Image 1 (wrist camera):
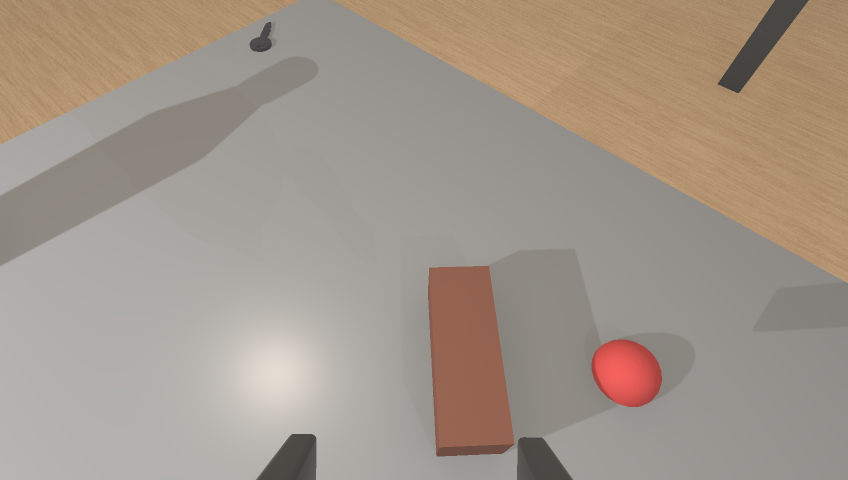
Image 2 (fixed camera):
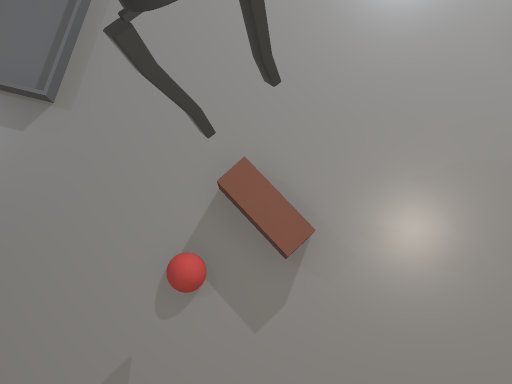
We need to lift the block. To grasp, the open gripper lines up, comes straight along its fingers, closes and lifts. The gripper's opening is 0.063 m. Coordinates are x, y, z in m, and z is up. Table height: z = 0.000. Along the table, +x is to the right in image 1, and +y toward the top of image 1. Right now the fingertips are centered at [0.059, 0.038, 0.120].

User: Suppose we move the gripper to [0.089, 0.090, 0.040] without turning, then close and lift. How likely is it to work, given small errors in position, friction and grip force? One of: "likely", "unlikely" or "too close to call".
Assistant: too close to call

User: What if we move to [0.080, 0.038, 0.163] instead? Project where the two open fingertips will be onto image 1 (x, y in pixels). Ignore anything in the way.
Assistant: [371, 439] and [645, 443]
